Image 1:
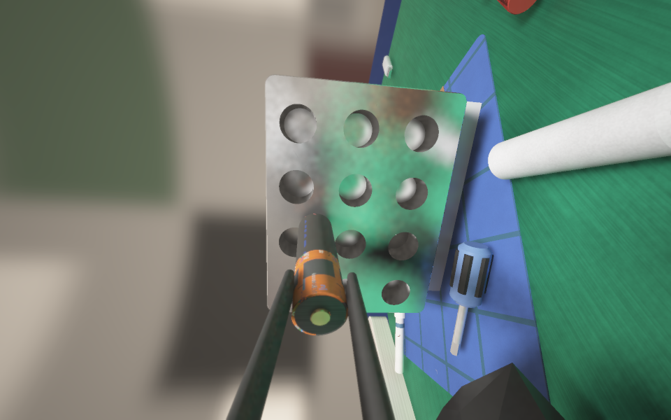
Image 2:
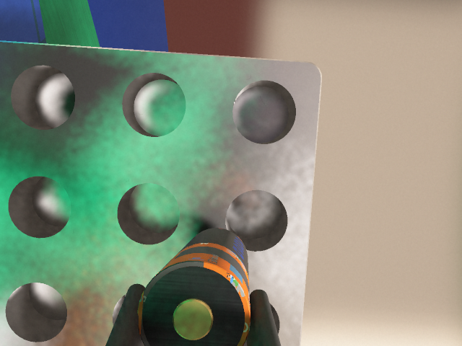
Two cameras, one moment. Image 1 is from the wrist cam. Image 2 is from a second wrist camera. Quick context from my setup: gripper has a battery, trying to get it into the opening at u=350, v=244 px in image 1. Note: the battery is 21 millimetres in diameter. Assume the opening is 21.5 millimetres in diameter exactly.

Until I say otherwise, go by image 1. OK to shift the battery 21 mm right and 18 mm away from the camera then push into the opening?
No. Tilt the battery's back end 6.8° toward the camera, pivoting on its tip. Then make that move, and slide it straight in.
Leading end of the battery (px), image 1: (315, 228)
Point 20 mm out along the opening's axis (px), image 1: (354, 258)
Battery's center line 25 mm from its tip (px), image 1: (316, 249)
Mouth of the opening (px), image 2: (148, 214)
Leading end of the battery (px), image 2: (216, 259)
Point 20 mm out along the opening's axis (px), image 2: (137, 225)
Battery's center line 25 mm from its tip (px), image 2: (211, 273)
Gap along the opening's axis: 6 mm
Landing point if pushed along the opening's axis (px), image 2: (216, 254)
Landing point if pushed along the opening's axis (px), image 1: (315, 225)
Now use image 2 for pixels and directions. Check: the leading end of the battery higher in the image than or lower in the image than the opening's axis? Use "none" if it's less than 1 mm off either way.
Lower
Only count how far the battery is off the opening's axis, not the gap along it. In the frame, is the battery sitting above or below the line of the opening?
Below
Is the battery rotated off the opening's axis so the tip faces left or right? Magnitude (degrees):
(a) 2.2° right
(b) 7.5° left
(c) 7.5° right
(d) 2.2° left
a
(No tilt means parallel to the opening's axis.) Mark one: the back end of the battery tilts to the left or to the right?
left
